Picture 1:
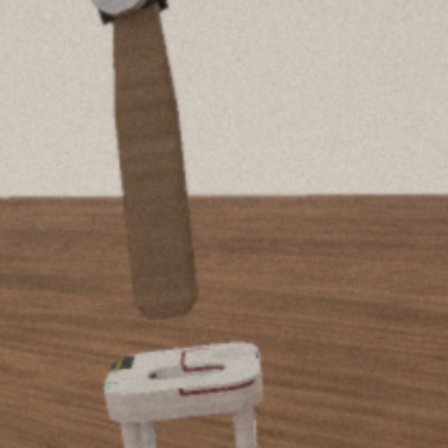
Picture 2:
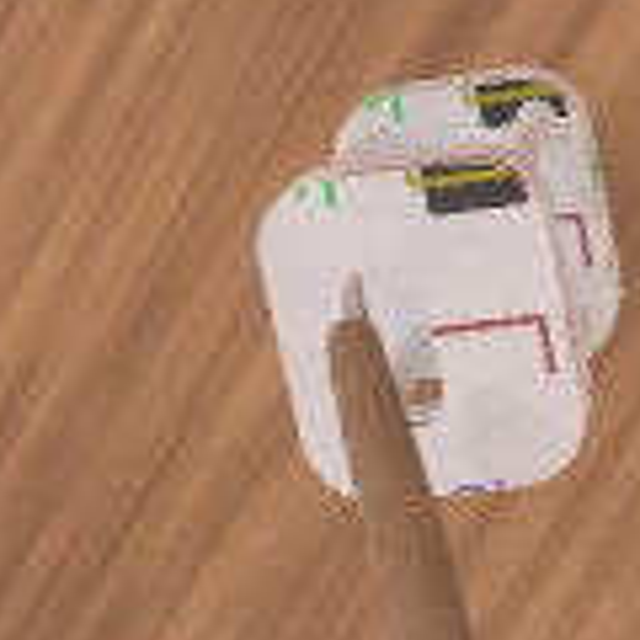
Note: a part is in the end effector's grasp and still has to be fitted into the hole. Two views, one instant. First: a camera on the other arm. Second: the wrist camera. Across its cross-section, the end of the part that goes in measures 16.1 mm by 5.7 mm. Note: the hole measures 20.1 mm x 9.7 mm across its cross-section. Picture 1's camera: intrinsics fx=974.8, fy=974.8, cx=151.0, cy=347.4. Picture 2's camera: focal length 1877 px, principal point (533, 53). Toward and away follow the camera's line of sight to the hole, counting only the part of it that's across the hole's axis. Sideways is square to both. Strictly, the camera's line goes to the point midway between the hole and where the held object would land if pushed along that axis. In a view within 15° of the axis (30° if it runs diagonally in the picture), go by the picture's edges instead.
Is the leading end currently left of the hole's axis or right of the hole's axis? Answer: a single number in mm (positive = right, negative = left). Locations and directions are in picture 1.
-2.7
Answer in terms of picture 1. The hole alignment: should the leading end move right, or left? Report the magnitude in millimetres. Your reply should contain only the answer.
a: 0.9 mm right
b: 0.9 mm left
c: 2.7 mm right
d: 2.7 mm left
c
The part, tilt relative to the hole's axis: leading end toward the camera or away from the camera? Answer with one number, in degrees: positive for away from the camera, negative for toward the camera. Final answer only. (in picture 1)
-19.3
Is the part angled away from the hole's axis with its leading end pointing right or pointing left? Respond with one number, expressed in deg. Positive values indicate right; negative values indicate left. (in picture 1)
-2.1
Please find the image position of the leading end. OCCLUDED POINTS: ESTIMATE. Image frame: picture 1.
(168, 317)
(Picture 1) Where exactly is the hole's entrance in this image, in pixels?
(186, 370)
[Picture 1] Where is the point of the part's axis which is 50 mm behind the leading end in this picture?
(146, 117)
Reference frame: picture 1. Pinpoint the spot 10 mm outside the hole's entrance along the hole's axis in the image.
(181, 332)
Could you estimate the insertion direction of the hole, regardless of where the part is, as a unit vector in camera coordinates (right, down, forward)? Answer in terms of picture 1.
[0.14, 0.95, 0.28]
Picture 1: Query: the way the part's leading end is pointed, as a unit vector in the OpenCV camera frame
[0.10, 0.99, -0.05]
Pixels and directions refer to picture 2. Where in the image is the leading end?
(358, 378)
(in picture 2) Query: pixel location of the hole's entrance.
(392, 349)
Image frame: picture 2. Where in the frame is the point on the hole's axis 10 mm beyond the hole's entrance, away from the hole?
(372, 385)
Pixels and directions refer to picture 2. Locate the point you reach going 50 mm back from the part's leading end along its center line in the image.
(421, 599)
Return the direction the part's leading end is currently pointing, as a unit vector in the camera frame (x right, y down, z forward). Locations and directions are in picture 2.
[-0.19, -0.18, 0.97]
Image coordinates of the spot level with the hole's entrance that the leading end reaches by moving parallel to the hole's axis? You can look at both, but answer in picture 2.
(387, 326)
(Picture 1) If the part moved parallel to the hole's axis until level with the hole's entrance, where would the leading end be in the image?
(175, 372)
